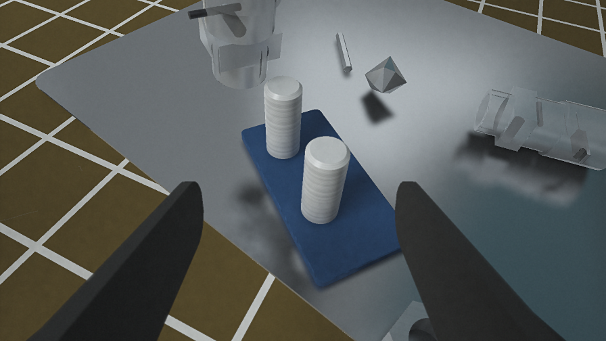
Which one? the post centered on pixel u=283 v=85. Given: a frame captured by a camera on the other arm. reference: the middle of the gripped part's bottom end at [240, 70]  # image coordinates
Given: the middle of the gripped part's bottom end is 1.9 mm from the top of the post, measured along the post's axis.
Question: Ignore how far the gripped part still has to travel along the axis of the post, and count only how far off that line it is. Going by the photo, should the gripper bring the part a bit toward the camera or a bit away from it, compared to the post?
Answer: A bit toward the camera, 11.1 mm.
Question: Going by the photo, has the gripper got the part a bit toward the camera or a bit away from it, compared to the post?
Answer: A bit away from the camera, 11.1 mm.
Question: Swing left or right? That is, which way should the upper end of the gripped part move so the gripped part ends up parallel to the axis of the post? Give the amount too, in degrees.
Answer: left, 5°
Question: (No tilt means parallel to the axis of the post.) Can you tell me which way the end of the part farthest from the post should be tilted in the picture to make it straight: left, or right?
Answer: Left
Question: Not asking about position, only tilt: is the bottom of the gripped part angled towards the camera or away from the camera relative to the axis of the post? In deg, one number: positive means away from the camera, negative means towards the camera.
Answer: 5
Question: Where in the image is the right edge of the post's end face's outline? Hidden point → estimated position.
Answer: [299, 84]
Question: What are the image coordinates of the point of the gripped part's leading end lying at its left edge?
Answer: [212, 69]
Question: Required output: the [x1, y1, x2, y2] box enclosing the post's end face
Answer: [267, 75, 299, 95]
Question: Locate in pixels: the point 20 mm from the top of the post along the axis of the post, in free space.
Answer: [283, 52]
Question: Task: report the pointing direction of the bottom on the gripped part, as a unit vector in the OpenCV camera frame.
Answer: [-0.14, 0.56, 0.82]
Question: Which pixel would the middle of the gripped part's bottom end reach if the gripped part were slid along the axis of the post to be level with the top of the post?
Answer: [240, 73]
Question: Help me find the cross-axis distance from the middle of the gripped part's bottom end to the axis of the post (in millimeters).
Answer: 25.4 mm
